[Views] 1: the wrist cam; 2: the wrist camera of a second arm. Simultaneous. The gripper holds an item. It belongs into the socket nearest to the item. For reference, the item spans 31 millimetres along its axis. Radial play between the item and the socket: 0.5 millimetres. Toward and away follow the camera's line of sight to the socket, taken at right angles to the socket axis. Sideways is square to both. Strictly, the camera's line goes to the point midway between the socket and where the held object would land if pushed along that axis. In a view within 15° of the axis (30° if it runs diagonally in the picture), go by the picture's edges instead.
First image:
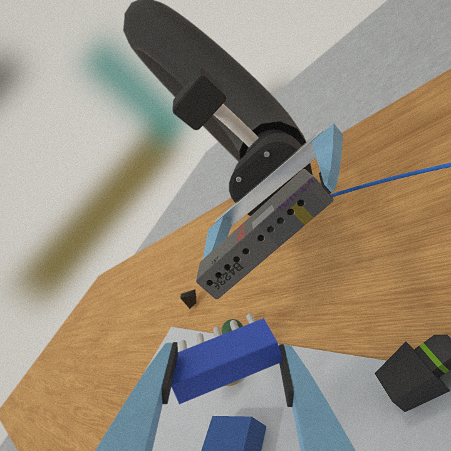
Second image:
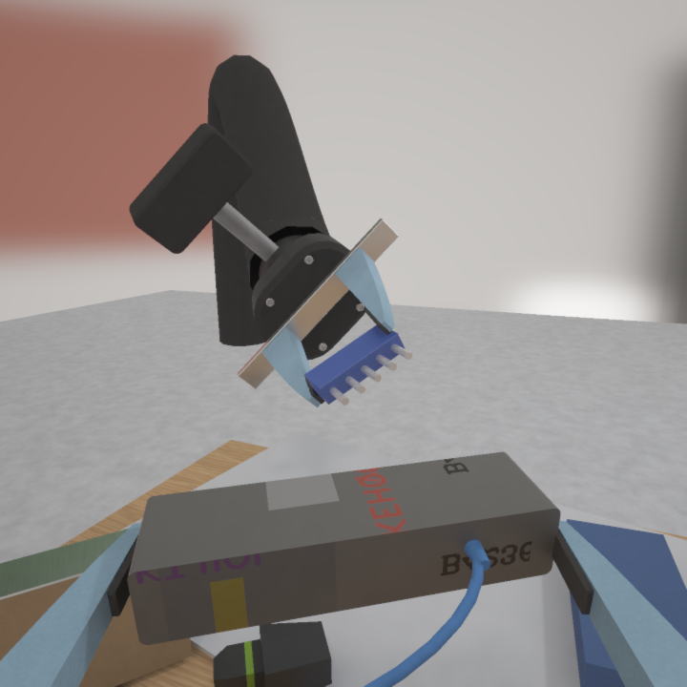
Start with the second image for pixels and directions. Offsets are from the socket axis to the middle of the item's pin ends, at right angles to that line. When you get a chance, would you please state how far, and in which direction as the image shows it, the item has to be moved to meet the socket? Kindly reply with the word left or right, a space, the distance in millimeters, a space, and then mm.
left 3.5 mm
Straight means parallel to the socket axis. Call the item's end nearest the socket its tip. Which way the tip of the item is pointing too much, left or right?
It points too much to the right.
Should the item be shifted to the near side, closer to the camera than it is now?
No
